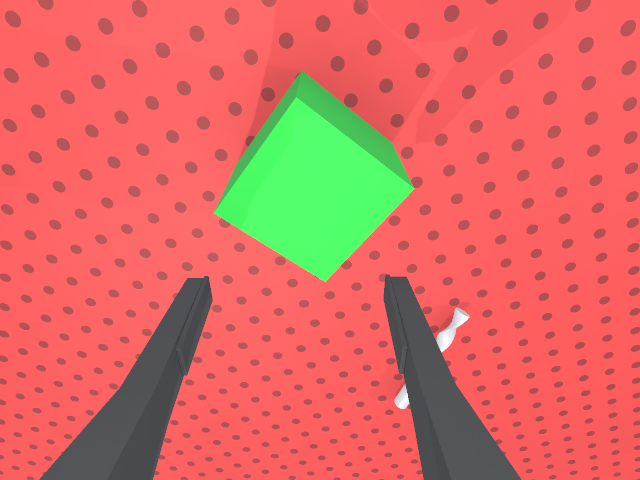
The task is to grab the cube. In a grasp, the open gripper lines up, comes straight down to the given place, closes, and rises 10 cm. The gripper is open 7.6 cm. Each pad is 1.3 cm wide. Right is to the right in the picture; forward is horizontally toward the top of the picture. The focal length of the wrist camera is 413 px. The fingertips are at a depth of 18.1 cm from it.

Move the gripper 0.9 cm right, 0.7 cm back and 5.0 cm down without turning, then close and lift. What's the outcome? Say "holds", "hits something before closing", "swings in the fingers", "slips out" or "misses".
slips out

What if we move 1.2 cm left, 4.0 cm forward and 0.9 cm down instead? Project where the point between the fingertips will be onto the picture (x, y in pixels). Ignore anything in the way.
(265, 195)

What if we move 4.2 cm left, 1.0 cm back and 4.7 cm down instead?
(225, 248)

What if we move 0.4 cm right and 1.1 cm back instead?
(307, 306)

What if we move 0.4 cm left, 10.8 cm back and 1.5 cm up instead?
(294, 462)

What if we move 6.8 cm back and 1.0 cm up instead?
(300, 406)

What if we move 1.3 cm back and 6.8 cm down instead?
(303, 234)

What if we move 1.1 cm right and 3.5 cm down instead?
(321, 244)

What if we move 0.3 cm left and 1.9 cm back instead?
(292, 319)
